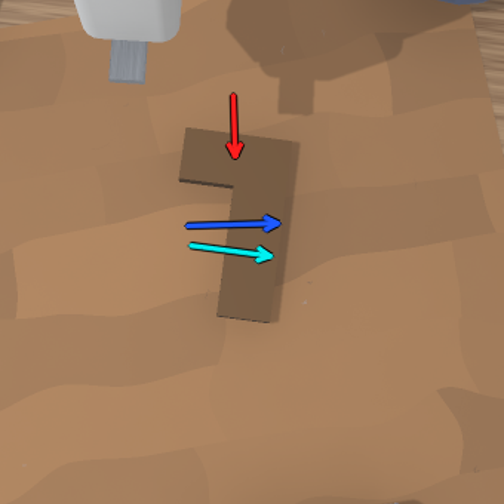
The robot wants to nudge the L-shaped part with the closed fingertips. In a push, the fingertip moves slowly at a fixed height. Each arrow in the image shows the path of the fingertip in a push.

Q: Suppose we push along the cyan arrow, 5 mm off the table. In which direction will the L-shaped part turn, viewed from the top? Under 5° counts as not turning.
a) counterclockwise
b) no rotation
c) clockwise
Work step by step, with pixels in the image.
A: The push goes from (191, 245) to (270, 256).
In the image, it goes mostly right.
The center of mass is at (243, 211).
The push's line passes below the center of mass.
Pushing right, below the center of mass, turns it counterclockwise.
Answer: a
